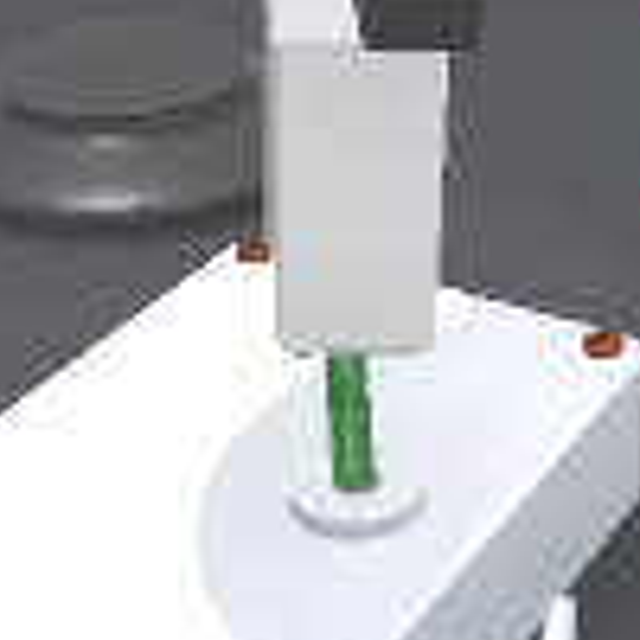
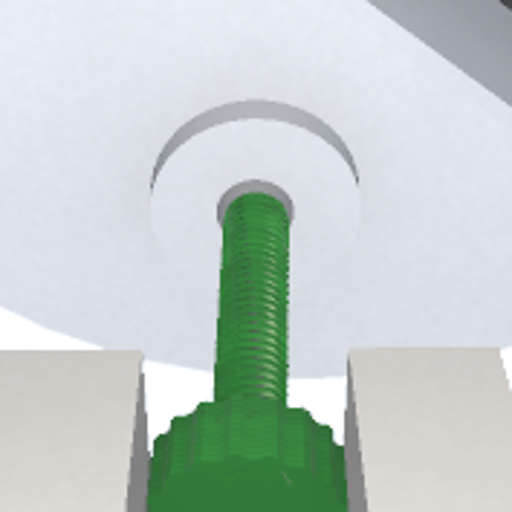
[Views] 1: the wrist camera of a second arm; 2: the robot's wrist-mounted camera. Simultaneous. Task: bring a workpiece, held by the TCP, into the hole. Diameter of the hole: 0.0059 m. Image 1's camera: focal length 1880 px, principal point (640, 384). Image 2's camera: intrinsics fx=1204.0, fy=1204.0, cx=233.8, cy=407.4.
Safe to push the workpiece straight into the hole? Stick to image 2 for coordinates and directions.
Yes. It's lined up and straight, so guide it straight in.
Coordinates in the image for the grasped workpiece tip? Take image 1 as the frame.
(353, 480)
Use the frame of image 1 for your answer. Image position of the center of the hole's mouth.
(356, 481)
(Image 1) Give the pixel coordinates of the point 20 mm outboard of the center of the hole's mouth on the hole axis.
(347, 335)
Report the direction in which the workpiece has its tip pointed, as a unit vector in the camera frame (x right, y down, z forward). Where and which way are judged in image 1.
[-0.02, 0.86, 0.52]
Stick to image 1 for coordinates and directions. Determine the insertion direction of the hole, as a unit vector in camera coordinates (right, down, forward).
[-0.03, 0.84, 0.54]
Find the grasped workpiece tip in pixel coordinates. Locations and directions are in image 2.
(256, 218)
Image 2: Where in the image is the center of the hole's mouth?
(255, 213)
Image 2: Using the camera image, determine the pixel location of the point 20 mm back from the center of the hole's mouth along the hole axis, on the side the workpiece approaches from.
(258, 390)
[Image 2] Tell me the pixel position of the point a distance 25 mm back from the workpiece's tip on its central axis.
(248, 452)
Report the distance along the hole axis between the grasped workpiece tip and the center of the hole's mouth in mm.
0.2 mm
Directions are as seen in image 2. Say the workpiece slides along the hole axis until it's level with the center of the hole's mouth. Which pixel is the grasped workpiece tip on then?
(256, 216)
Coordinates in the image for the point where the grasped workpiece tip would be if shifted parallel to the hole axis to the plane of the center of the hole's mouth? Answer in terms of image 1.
(354, 482)
